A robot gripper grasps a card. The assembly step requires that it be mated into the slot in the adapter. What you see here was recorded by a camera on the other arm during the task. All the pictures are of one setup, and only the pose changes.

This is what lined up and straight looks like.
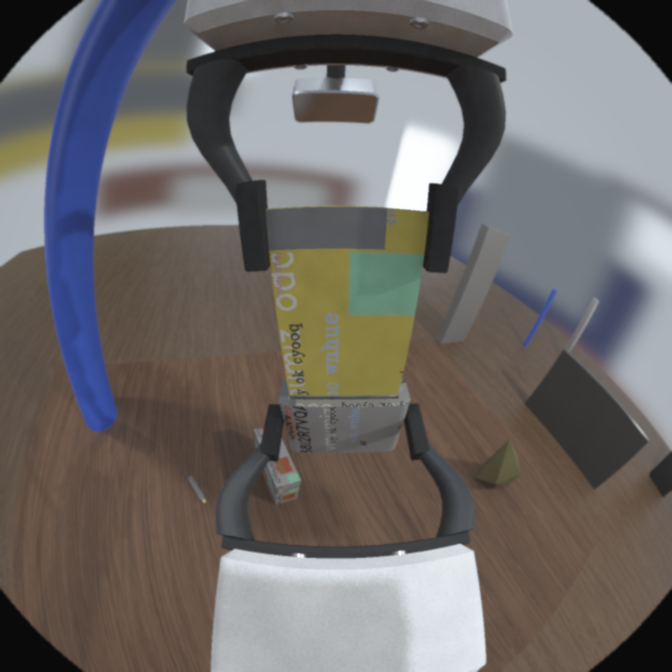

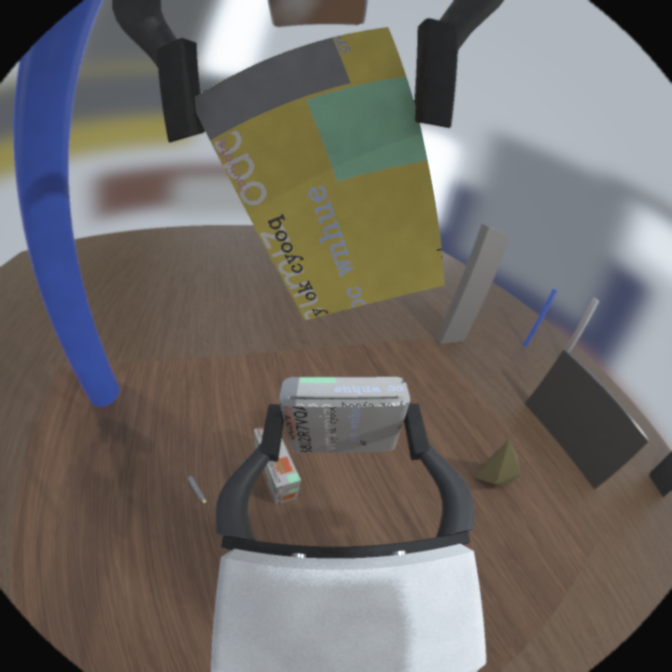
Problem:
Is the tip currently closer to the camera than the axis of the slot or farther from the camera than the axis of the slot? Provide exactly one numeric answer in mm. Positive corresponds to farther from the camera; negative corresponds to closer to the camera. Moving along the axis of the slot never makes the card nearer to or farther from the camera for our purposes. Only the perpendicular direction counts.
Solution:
-1.1

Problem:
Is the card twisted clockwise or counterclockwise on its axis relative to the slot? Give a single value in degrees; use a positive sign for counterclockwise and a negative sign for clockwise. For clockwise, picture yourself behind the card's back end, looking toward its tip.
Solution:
-1
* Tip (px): [373, 302]
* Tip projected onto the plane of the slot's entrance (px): [364, 400]

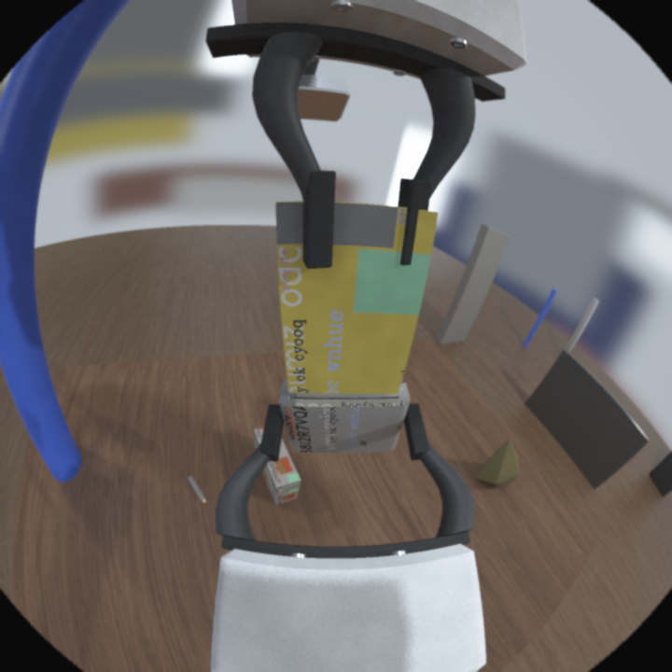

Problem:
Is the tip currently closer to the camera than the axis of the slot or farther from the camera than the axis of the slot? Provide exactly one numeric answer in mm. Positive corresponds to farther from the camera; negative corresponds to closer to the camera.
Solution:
+0.1

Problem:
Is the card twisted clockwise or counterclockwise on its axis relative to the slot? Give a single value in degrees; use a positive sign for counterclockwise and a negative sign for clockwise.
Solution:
+1
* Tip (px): [344, 393]
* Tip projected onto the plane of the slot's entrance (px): [344, 397]

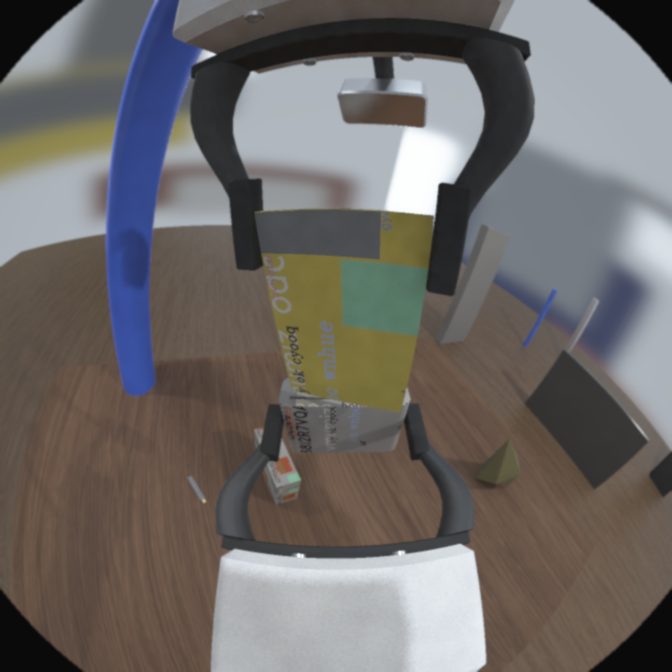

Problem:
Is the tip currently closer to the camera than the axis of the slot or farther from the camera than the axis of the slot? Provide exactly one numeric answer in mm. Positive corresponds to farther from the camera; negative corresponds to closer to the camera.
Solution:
-4.8

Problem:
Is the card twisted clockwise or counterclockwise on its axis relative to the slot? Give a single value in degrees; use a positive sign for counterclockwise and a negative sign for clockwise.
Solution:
-17
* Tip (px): [344, 401]
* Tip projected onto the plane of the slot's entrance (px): [344, 405]

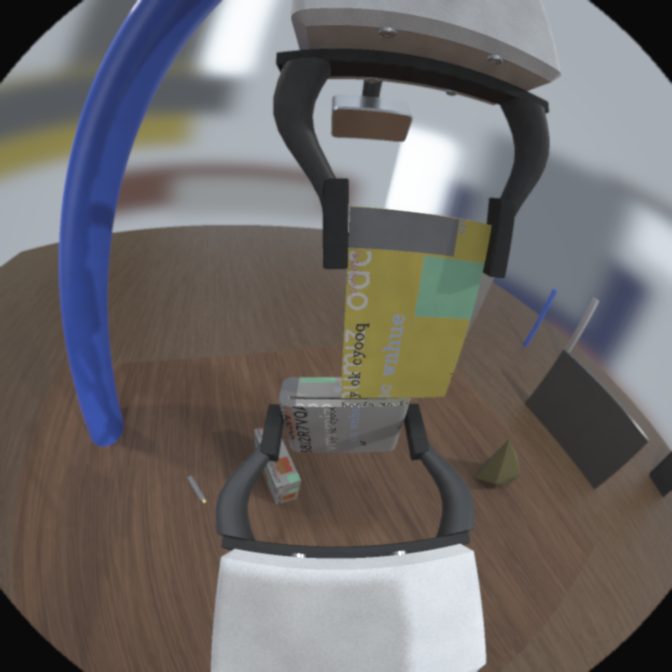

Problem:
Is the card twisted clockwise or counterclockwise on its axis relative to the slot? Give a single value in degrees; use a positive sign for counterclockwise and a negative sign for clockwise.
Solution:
0
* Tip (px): [394, 397]
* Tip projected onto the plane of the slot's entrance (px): [394, 398]

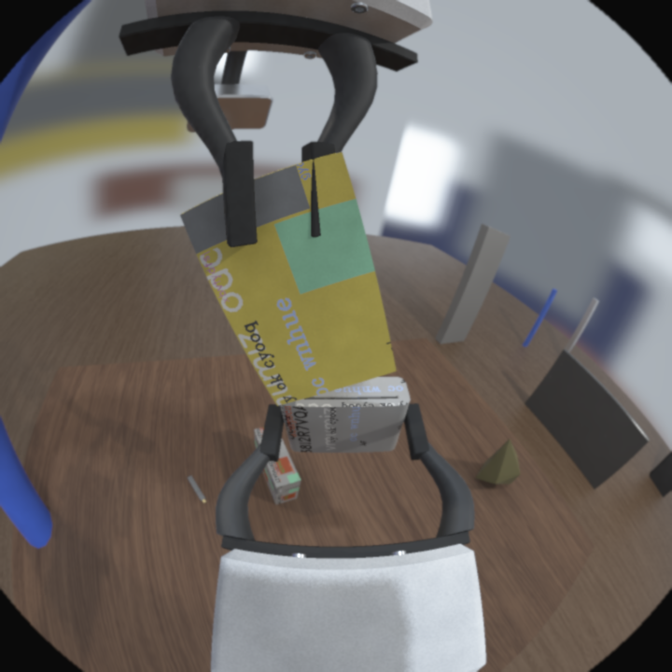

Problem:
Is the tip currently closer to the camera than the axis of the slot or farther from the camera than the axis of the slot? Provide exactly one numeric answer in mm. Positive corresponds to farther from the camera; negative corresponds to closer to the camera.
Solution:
-9.4

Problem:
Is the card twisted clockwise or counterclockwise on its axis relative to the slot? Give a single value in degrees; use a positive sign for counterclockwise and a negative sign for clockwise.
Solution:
+7
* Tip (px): [335, 389]
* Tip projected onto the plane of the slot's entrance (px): [335, 412]

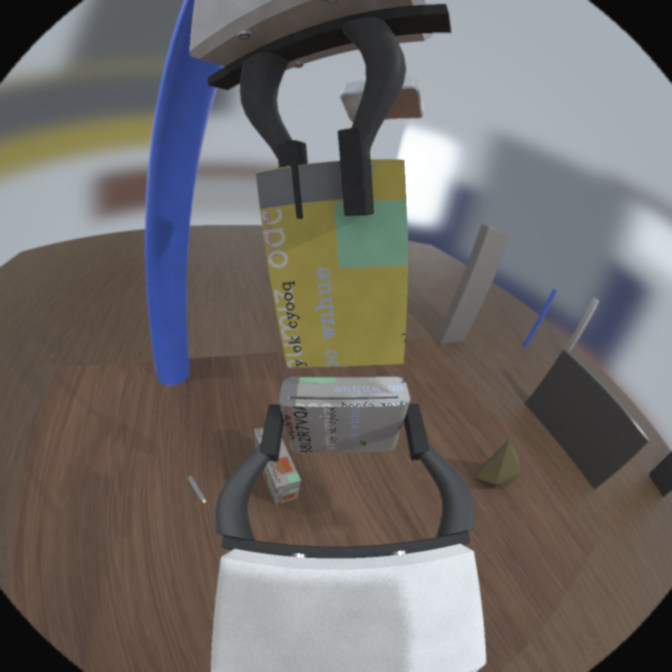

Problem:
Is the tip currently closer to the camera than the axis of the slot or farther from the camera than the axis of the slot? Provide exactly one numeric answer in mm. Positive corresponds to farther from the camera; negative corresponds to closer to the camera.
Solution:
+3.4

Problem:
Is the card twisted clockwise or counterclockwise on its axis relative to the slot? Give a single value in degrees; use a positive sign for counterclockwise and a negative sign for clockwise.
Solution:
-3
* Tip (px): [344, 365]
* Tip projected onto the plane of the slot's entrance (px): [344, 392]

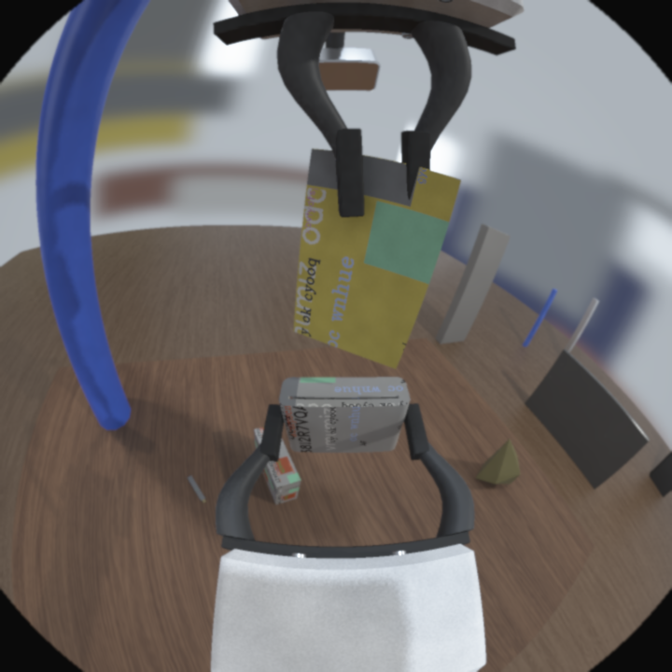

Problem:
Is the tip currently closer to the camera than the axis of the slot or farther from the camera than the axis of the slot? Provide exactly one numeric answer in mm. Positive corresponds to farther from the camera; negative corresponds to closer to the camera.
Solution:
+13.3

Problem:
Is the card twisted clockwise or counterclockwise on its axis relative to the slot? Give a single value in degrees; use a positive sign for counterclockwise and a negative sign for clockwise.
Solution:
-21
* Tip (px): [343, 349]
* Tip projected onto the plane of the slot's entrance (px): [342, 379]
